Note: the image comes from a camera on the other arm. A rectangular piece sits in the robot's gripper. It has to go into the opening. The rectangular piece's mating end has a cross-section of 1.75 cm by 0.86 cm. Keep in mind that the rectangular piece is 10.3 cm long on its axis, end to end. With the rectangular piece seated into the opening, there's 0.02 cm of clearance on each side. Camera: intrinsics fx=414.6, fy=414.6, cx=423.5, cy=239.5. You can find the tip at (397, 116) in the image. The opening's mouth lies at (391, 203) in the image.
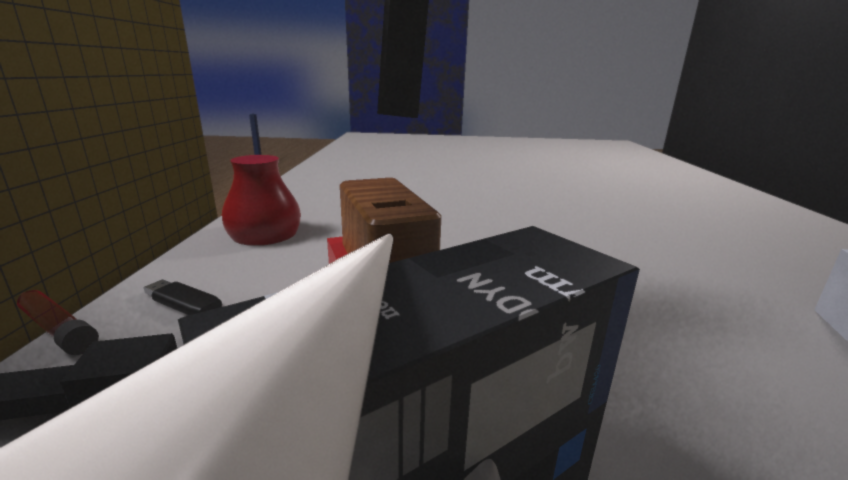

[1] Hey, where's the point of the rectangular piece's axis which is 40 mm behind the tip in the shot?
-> (404, 22)
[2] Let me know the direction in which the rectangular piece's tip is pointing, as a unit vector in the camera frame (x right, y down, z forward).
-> [-0.10, 0.96, 0.27]
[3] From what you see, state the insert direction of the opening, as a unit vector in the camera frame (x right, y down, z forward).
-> [-0.02, 0.92, 0.38]
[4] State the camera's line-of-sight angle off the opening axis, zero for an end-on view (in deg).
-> 72°
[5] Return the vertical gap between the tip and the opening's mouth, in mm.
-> 41.9 mm
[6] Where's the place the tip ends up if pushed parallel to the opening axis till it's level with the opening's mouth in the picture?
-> (397, 201)
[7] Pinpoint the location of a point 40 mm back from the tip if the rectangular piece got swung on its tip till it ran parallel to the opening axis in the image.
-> (397, 20)
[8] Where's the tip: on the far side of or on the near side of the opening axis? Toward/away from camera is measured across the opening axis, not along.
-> Far side
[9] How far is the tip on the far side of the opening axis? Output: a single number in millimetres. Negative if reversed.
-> 4.1
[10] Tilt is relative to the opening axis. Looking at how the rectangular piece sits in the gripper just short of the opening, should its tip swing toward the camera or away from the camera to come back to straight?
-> Its tip should swing 6° away from the camera.
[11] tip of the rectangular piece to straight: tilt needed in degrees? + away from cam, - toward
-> +6°
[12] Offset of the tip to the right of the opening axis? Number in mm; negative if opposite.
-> 3.0
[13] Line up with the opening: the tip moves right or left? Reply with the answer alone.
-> Left
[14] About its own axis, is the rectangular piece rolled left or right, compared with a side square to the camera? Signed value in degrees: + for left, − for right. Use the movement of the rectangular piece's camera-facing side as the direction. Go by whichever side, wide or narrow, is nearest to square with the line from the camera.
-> -18
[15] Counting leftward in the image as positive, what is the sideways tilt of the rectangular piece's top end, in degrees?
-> -5°
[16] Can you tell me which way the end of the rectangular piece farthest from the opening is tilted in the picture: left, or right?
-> Right
